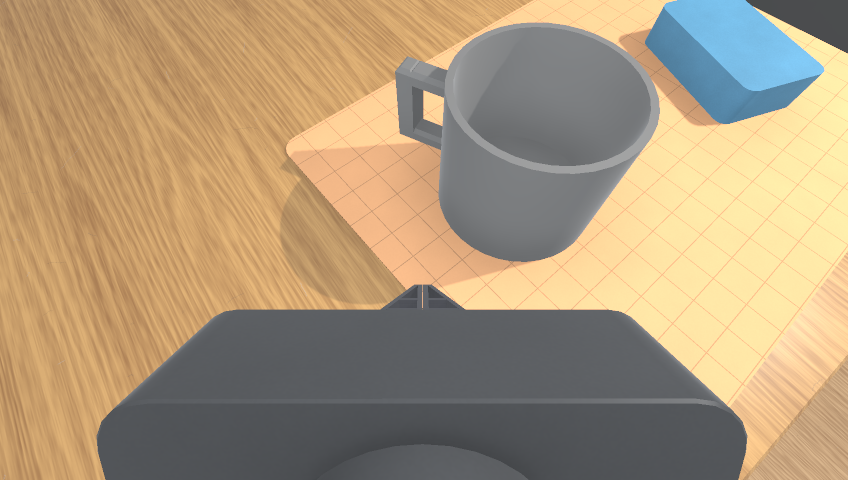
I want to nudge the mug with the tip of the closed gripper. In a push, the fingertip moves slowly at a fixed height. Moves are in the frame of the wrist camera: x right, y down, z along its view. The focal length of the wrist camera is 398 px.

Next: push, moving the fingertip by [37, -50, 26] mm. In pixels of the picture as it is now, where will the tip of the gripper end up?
[496, 184]

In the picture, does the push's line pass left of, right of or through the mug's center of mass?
Through it

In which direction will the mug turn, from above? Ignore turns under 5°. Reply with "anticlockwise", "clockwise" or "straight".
straight
